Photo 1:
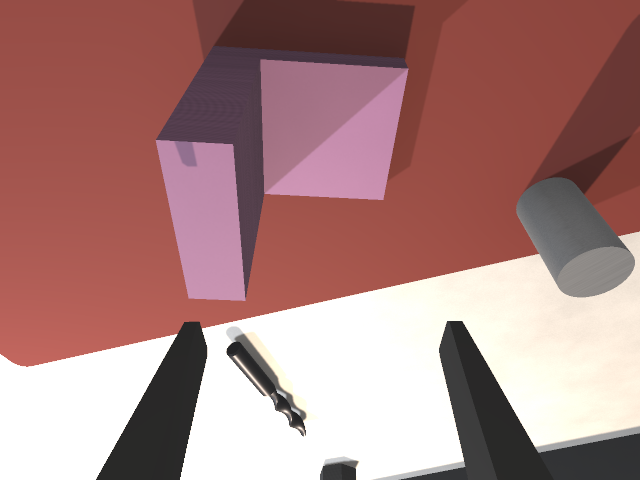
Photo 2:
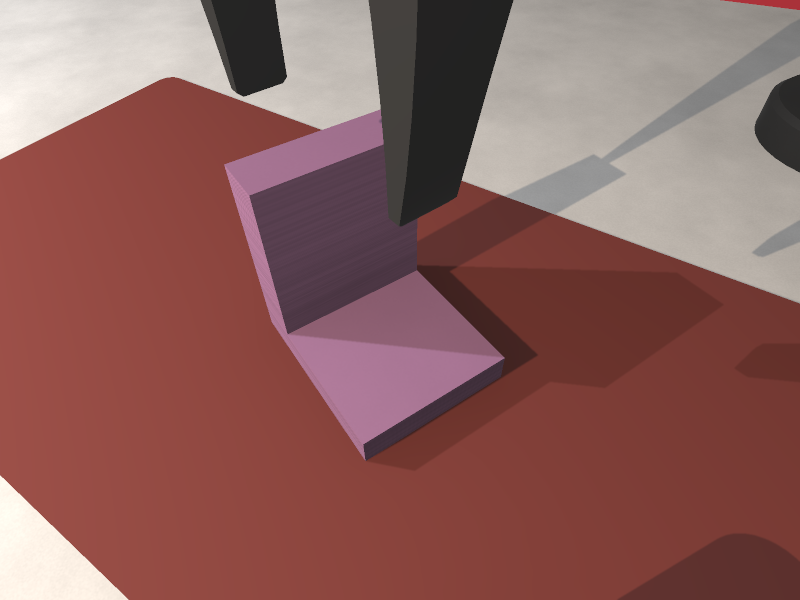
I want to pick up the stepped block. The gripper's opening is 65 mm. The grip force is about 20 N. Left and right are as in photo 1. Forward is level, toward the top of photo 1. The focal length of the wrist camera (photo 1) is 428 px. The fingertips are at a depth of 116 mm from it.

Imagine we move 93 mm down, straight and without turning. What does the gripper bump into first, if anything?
The stepped block

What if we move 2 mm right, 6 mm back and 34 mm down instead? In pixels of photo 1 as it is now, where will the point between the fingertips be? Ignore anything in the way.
(329, 263)

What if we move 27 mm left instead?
(224, 334)

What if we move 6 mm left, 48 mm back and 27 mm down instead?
(307, 353)

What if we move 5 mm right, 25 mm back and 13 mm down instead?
(337, 348)

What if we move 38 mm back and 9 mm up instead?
(322, 432)

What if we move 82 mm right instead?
(625, 335)

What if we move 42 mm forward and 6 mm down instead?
(324, 196)

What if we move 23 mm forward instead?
(323, 275)
